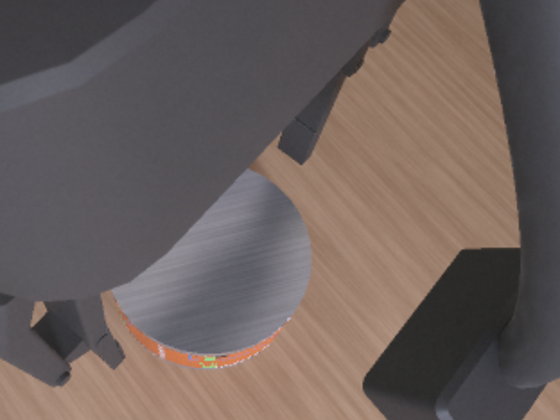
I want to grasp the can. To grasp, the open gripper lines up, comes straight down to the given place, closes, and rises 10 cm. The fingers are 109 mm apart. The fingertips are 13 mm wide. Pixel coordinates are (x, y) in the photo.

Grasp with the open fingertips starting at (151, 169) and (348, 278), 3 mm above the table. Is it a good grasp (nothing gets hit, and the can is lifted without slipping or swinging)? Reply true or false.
false
